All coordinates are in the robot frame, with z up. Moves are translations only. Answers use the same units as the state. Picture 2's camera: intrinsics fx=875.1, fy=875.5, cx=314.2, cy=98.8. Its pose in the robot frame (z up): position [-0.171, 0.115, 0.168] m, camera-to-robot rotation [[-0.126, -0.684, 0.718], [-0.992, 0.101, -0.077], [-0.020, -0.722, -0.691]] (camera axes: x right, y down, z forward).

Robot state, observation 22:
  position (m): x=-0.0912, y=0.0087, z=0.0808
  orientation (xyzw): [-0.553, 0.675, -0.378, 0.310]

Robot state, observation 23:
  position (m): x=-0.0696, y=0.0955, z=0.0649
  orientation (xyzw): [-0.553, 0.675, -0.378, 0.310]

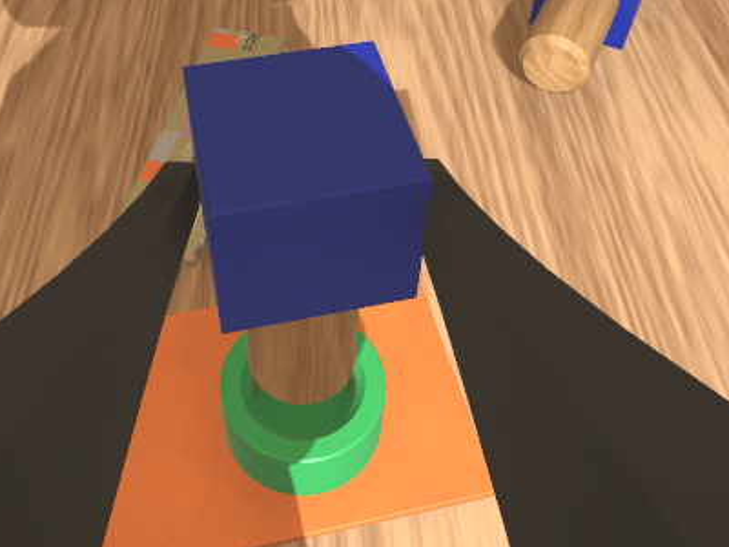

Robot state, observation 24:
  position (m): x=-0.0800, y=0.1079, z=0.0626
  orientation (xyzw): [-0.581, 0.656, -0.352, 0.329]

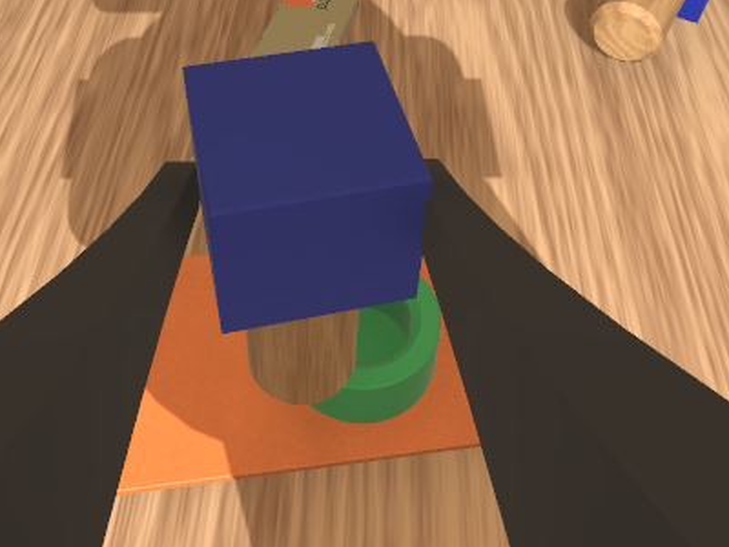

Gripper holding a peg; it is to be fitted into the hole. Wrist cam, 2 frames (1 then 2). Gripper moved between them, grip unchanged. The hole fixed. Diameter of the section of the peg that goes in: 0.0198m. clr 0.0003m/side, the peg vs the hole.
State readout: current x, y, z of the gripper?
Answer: x=-0.0800, y=0.1079, z=0.0626
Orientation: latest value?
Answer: [-0.581, 0.656, -0.352, 0.329]
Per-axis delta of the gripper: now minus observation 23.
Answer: x=-0.0104, y=0.0124, z=-0.0023
